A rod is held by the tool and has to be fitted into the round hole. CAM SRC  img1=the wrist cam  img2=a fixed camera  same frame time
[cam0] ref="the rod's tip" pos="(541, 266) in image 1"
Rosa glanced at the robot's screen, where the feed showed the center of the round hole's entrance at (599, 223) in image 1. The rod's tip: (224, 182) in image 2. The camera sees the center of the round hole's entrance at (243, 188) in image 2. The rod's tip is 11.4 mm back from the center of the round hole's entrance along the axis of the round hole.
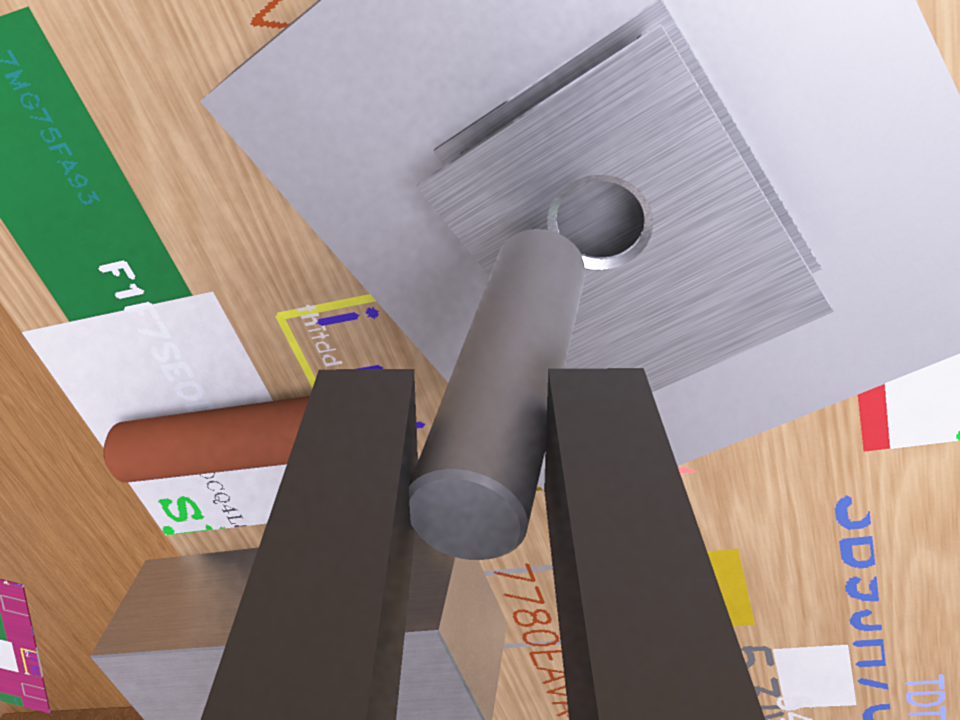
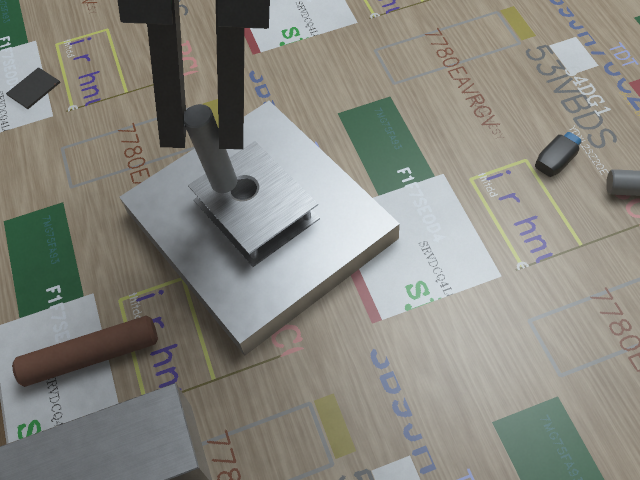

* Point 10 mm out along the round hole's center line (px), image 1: (597, 250)
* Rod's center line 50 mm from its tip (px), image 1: (483, 456)
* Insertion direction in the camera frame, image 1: [0.15, -0.59, 0.79]
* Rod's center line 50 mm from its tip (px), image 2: (202, 129)
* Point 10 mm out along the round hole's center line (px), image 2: (240, 178)
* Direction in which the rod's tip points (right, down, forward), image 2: [0.11, 0.50, 0.86]
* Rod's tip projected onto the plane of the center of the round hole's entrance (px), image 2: (227, 193)
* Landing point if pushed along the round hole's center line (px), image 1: (547, 235)

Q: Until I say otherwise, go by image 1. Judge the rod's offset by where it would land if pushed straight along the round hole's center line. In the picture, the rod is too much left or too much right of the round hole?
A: Too much left

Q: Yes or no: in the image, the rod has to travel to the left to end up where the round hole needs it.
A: No

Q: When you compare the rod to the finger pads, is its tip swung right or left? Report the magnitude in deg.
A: Right, 12 deg

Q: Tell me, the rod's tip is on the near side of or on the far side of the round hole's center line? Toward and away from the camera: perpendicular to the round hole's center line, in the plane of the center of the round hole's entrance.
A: Far side

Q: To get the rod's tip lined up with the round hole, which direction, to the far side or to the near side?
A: Near side

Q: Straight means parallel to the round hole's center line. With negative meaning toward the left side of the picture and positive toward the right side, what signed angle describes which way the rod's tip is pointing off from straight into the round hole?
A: +3°

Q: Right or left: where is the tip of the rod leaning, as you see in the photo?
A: right

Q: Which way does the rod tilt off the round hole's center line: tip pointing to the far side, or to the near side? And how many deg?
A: Near side, 1 deg
